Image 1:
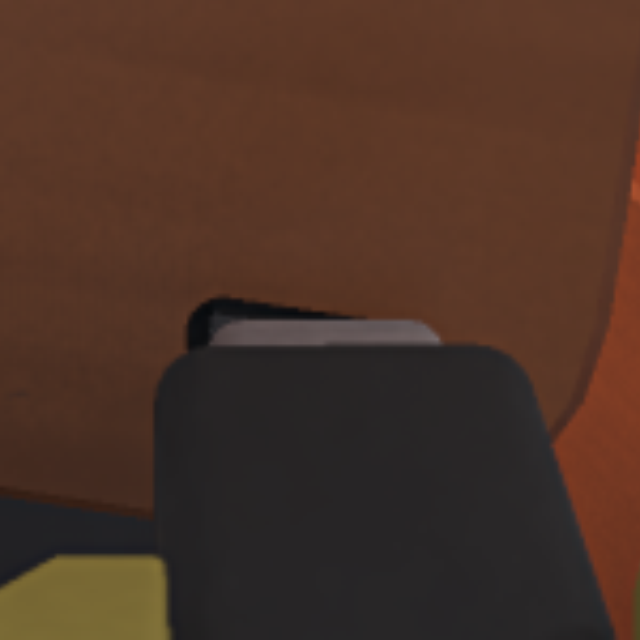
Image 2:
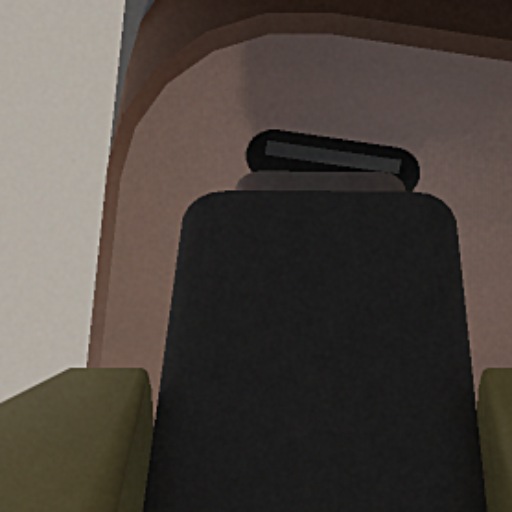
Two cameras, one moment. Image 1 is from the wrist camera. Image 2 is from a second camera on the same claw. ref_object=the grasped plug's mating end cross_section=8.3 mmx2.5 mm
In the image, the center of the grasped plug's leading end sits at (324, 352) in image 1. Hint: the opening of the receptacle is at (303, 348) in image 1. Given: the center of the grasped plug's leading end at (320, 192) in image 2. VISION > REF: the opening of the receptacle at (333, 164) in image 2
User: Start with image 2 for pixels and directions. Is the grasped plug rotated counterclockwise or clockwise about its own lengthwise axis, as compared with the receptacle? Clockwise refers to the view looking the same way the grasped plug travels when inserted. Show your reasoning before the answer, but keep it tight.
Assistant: Across its leading end, its midline runs from (235, 192) to (405, 193)
Matched to the receptacle, that would run from (236, 180) to (403, 205)
So it's rolled about 9° counterclockwise
Answer: Counterclockwise
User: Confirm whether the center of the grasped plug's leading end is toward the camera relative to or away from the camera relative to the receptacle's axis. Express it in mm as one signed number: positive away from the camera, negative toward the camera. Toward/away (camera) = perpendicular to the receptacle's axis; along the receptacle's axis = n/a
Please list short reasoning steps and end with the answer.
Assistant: Image 2: leading end at (320, 192), receptacle at (333, 164)
Image 1: leading end at (324, 352), receptacle at (303, 348)
Let g be the gap along the axis, d the offset away from image 2's camera, and s the offset to the right in image 2
s ≈ -0.6 mm
In image 2 it looks 1.3 mm out along the axis: 0.44 g + 0.9 d + 0.01 s = 1.3
In image 1 it looks 0.2 mm out along the axis: 0.44 g - 0.89 d - 0.13 s = 0.2
Solving: g = 1.6 mm, d = 0.7 mm
Answer: 0.7
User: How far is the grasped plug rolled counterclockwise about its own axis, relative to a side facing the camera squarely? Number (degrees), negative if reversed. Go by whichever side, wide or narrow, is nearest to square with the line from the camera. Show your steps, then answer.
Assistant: Across its leading end, its midline runs from (235, 192) to (405, 193)
Square to the camera, that would run from (235, 191) to (405, 194)
So it's rolled about 1° counterclockwise
Answer: 1
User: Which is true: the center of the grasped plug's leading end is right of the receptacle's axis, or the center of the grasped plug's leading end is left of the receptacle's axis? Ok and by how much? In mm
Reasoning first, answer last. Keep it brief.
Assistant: Leading end at (320, 192), receptacle at (333, 164)
Gap along the axis ≈ 1.7 mm
Pushed straight in, it lands at (320, 177)
Its miss has a component of 13.0 px left
Scale that way ≈ 20.46 px/mm
Offset = 13.0 / 20.46 = 0.6 mm
Answer: Left, 0.6 mm
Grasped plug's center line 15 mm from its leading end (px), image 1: (367, 599)
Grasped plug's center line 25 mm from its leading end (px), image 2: (315, 495)
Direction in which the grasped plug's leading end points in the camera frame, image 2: [0.01, -0.59, 0.81]
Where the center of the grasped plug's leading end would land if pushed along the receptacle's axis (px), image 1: (320, 329)
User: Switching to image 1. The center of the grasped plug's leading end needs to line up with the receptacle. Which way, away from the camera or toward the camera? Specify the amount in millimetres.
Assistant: Away, 0.6 mm
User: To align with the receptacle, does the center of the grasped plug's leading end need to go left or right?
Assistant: Left
